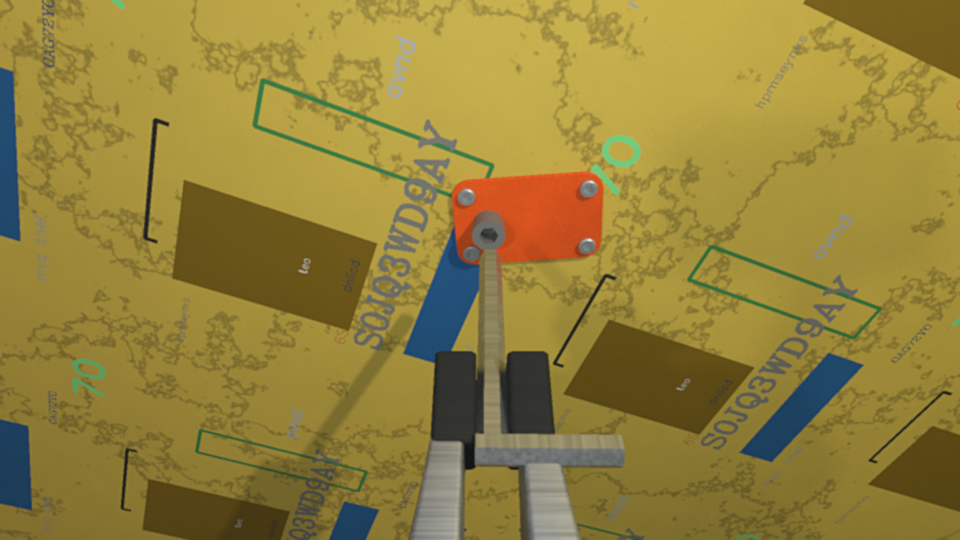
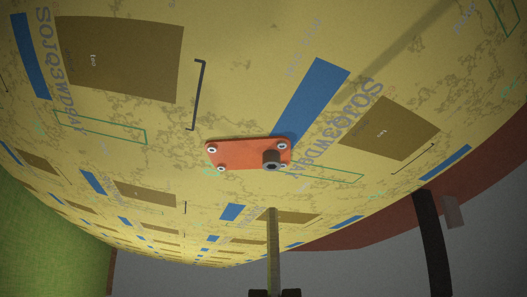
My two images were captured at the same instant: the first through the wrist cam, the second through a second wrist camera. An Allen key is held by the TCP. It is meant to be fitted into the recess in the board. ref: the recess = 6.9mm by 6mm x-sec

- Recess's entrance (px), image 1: x=488, y=235
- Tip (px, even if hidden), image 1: x=490, y=256
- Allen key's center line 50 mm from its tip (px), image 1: x=491, y=370
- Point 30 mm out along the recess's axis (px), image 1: x=489, y=280
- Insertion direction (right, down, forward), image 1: [0.00, -0.50, 0.86]
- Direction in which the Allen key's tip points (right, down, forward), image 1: [0.01, -0.55, 0.84]
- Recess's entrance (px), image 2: x=271, y=166
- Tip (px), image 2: x=271, y=208
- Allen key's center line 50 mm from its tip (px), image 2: x=274, y=295
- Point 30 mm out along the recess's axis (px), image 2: x=272, y=212
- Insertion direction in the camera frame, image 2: [0.00, -0.81, 0.59]
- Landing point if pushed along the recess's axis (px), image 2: x=271, y=171
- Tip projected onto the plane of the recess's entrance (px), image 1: x=489, y=221
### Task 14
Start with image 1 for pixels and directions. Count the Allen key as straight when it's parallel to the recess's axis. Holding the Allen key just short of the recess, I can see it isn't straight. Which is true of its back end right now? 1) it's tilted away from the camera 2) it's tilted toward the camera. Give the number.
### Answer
1
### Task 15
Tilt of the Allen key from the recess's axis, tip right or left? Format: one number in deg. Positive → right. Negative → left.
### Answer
1
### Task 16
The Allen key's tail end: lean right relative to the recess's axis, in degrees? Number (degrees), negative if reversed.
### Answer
-1
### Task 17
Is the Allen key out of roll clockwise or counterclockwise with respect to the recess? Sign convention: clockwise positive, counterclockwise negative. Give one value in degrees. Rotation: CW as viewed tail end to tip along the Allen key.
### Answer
4
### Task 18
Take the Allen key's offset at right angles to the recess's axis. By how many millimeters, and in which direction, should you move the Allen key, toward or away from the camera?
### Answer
5.7 mm away from the camera
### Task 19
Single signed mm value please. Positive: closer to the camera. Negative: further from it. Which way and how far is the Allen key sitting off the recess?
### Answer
5.7
